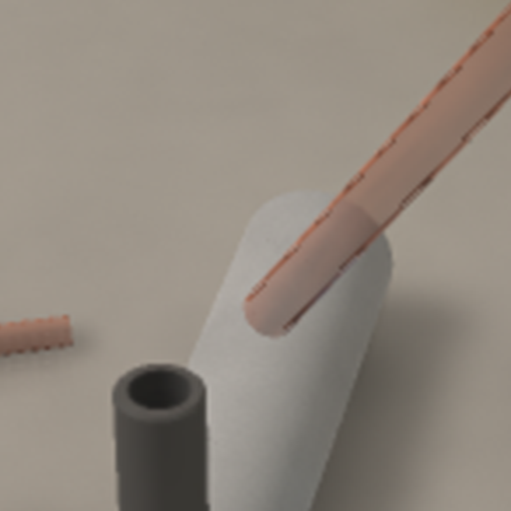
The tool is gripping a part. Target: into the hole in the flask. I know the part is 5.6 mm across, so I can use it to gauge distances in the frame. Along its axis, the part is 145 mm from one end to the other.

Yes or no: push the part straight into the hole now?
No. Swing the part's rear end 23° left and 26° away from the camera, pivoting on its tip. Move the part 11 mm left and 10 mm towards the camera. Then slide it straight in.
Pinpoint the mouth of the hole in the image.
(159, 389)
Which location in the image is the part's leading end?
(268, 312)
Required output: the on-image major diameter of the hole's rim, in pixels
65
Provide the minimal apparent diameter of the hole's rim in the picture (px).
40
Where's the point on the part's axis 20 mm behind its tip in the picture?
(351, 223)
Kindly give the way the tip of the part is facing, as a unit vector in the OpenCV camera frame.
[-0.44, 0.35, 0.83]
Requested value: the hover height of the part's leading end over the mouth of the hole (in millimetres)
2
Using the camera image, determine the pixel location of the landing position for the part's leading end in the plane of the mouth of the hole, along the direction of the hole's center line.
(268, 326)
